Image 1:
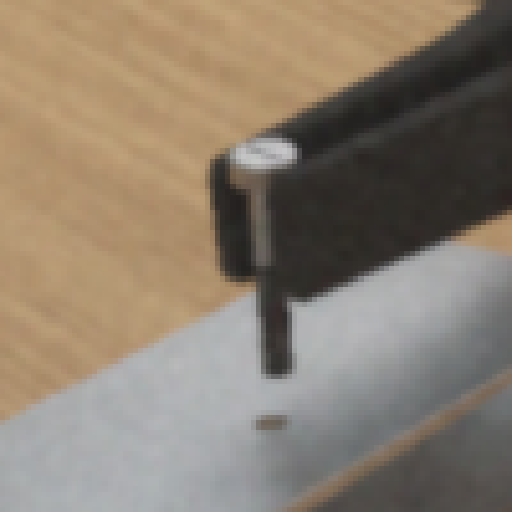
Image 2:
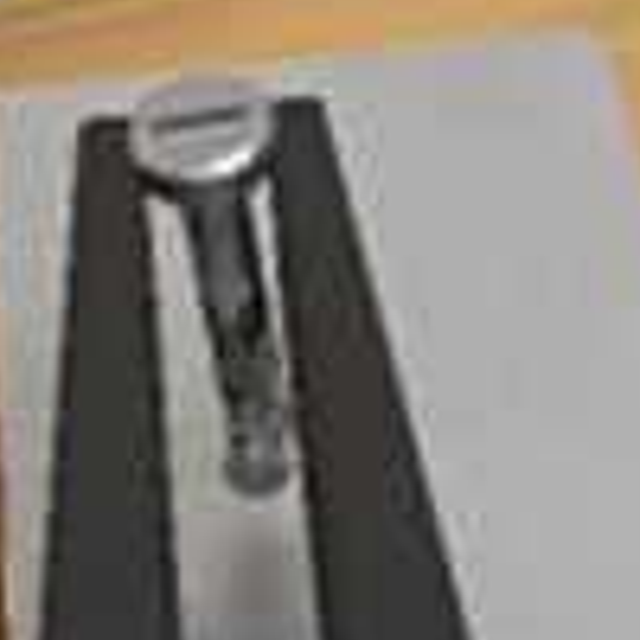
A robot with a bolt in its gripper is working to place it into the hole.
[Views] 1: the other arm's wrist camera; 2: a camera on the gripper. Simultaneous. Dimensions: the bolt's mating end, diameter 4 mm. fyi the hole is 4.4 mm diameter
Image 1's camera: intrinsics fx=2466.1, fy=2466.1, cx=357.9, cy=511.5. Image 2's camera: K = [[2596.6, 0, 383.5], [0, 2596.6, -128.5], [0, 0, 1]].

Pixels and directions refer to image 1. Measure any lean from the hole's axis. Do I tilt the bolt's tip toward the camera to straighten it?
Yes.

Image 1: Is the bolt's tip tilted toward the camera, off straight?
No.

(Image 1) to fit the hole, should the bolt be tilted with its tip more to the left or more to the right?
right

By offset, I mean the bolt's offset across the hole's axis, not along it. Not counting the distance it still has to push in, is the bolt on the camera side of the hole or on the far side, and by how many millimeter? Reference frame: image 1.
On the far side, 1.5 mm.

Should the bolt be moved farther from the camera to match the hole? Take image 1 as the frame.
No
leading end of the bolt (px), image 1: (277, 371)
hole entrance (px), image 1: (272, 422)
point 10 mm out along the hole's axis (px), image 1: (261, 343)
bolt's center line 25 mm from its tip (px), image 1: (264, 171)
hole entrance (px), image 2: (257, 468)
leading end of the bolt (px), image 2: (260, 437)
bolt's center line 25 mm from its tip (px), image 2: (204, 147)
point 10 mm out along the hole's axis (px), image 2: (252, 364)
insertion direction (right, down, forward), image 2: [-0.01, 0.76, 0.65]
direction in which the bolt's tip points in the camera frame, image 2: [0.09, 0.75, 0.65]
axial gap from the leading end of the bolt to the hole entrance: 5.7 mm
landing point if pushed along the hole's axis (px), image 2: (263, 495)
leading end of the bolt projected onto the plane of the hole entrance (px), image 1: (283, 415)

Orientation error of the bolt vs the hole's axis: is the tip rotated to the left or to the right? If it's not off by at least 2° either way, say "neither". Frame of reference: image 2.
right

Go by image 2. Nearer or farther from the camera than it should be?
nearer

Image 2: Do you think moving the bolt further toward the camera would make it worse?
Yes
